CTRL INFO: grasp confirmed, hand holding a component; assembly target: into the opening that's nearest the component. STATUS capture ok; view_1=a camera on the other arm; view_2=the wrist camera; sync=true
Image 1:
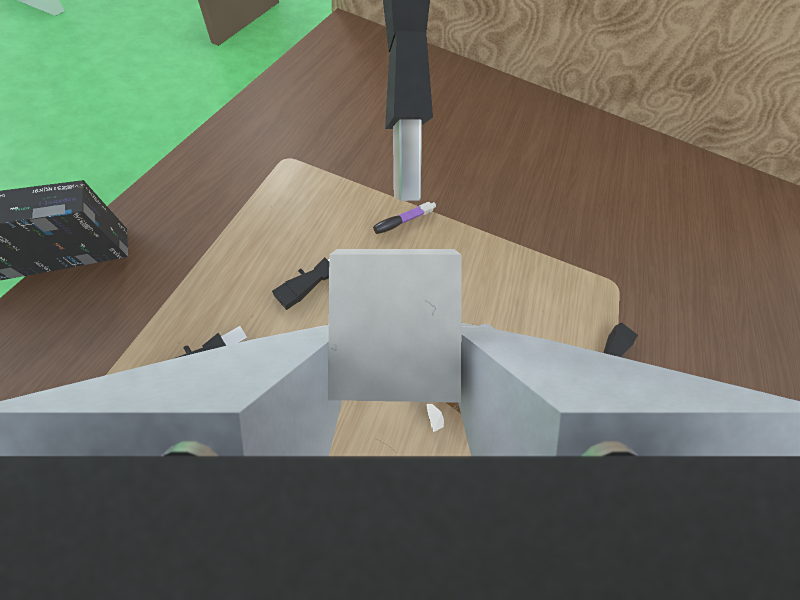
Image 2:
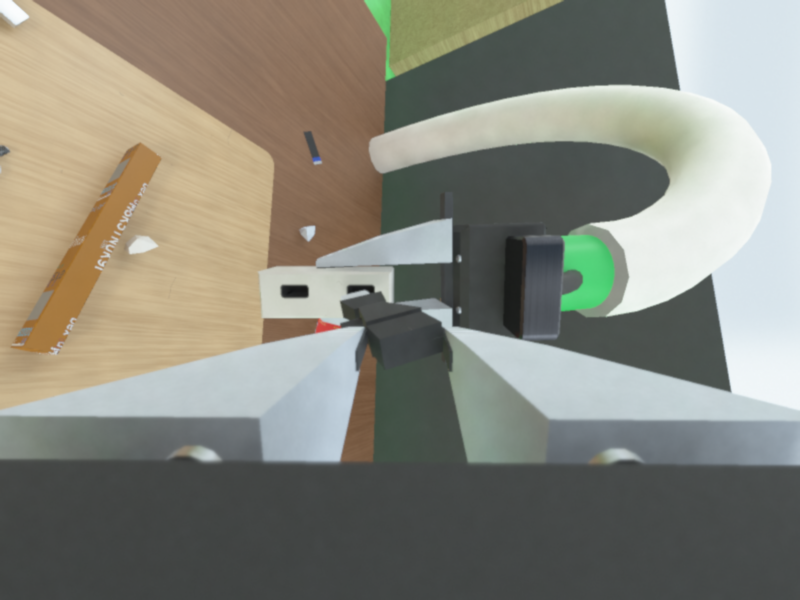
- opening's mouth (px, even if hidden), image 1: [407, 259]
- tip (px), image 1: [406, 198]
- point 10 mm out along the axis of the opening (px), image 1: [407, 221]
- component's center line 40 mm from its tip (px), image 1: [406, 15]
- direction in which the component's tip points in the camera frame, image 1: [0.01, 0.94, 0.35]
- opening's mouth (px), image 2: [360, 291]
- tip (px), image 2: [354, 297]
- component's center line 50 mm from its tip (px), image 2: [382, 320]
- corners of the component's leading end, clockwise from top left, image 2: [341, 295], [365, 290], [366, 299], [342, 305]
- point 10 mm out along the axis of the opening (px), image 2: [358, 294]
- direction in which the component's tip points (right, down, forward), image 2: [-0.35, -0.19, 0.92]
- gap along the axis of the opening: 16.5 mm
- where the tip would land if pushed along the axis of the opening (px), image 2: [358, 292]
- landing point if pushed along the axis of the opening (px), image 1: [406, 260]
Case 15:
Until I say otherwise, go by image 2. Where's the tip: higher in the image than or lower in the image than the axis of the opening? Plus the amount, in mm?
lower, 0.4 mm
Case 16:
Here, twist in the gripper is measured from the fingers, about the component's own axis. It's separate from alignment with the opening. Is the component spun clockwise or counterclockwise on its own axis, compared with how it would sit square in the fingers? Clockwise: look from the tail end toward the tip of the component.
counterclockwise
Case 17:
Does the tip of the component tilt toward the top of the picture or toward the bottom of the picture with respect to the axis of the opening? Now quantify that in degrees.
0 degrees
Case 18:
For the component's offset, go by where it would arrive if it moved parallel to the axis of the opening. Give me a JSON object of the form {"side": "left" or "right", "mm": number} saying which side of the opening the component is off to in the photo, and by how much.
{"side": "left", "mm": 1.6}
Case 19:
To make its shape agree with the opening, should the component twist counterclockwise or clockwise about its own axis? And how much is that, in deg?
clockwise, 10 degrees
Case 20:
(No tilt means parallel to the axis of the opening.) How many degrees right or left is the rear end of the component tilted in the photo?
21° right.
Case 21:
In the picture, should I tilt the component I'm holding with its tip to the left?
No
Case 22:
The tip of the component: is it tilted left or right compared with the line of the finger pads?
left
